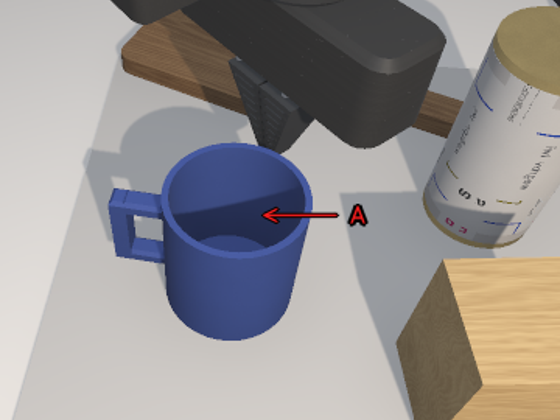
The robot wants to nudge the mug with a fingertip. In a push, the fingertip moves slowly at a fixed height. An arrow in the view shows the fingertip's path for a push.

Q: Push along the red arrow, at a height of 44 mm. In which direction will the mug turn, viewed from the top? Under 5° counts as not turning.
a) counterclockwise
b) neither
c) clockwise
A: a
